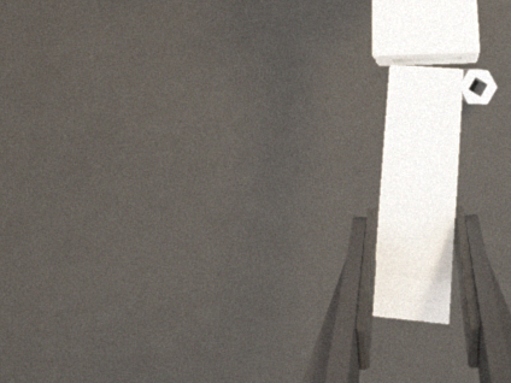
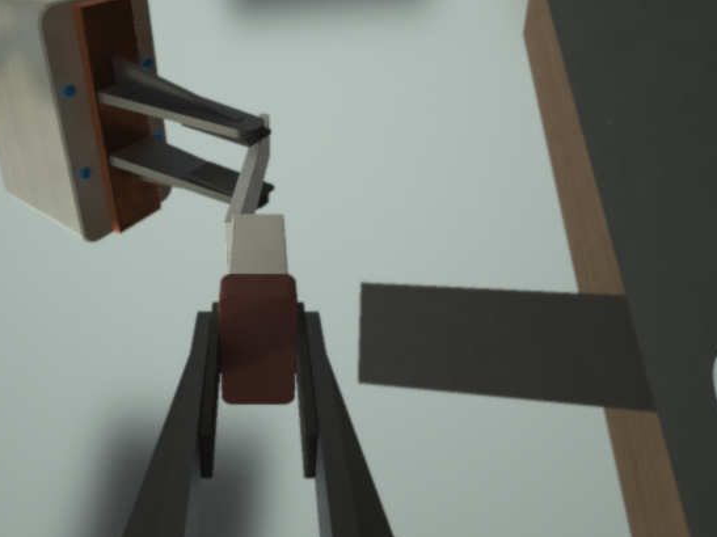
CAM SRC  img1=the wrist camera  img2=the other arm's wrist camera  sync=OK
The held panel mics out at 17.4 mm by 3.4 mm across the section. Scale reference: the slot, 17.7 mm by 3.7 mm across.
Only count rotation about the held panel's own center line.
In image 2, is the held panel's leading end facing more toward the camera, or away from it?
Toward
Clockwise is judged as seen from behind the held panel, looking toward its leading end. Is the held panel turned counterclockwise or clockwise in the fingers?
Counterclockwise
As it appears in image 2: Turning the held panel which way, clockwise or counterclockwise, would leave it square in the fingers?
Counterclockwise
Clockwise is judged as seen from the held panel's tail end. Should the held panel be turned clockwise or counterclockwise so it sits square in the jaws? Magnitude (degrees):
Clockwise, 3.5°
